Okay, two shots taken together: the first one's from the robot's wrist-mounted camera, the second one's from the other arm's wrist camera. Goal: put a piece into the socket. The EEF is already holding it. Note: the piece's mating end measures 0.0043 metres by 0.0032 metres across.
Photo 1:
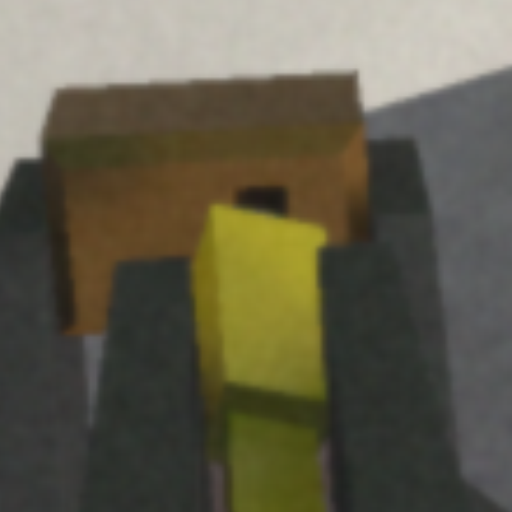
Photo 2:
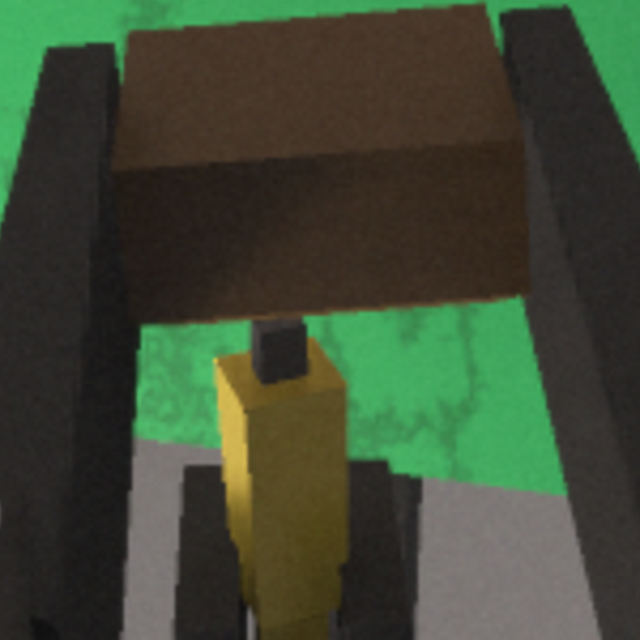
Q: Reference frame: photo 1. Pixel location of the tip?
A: [252, 225]
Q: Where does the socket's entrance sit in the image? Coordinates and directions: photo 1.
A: [259, 206]
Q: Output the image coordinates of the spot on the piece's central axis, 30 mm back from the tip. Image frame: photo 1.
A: [271, 462]
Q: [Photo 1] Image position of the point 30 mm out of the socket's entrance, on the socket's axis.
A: [257, 367]
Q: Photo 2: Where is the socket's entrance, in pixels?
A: [263, 231]
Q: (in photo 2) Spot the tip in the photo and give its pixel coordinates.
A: [277, 320]
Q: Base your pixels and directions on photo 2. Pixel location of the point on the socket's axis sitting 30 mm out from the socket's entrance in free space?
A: [291, 513]
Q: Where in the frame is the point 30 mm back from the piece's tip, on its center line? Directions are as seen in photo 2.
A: [290, 622]
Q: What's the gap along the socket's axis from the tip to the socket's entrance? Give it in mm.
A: 11.9 mm
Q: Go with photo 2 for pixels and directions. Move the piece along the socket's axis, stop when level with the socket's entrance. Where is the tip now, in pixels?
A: [266, 205]
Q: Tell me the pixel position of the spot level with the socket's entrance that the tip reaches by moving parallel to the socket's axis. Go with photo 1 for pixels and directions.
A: [253, 170]
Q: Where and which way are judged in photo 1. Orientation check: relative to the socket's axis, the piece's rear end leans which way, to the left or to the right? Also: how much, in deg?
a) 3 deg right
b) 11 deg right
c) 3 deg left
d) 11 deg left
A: a
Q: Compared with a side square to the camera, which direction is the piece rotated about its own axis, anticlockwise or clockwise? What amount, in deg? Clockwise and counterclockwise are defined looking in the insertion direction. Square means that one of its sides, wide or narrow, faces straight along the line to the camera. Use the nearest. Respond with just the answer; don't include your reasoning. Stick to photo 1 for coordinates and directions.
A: clockwise, 19 deg
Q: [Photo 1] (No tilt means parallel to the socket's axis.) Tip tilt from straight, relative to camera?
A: 9° toward the camera.
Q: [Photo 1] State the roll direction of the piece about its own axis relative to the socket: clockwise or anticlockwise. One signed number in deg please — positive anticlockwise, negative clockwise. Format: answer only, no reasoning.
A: -19
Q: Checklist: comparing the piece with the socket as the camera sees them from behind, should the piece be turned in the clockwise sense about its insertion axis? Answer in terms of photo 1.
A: No
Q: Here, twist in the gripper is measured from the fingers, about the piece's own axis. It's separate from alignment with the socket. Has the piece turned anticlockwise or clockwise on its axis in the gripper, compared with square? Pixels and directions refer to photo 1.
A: clockwise
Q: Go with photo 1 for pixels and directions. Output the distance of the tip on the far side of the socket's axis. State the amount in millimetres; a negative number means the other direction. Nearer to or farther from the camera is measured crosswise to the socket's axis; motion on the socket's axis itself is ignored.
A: -3.5
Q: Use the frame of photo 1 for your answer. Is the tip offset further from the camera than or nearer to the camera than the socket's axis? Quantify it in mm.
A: nearer, 3.5 mm
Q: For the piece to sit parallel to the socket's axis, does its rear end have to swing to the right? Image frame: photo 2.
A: yes
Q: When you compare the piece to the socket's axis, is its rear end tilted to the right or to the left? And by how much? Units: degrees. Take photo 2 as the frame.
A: left, 3 deg
